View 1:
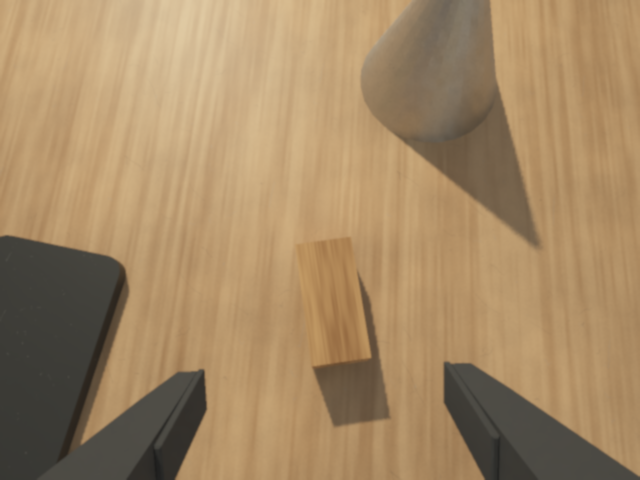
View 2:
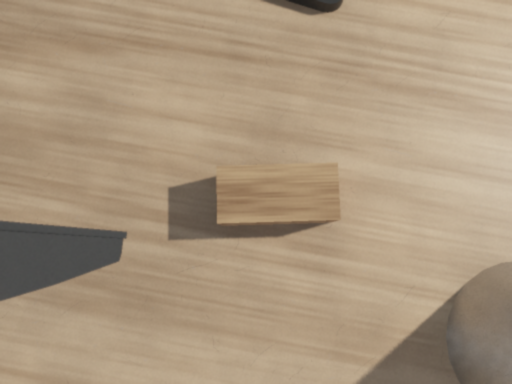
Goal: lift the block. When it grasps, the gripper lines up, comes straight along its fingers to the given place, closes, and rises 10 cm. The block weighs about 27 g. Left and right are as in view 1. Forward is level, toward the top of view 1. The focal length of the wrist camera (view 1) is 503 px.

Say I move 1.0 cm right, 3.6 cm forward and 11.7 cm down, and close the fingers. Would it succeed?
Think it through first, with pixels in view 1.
Open fingertips: (284, 313) and (404, 309)
Their height above the table: 1.8 cm
Way in: clear.
The fingers overlap it by 1.2 cm from their tips.
Width at the pads: 2.9 cm
Once gripped, the pads press on it about 5° from head-on.
Weight: about 27 g
Center of mass: (331, 303)
The pads can hold that.
Answer: Yes.
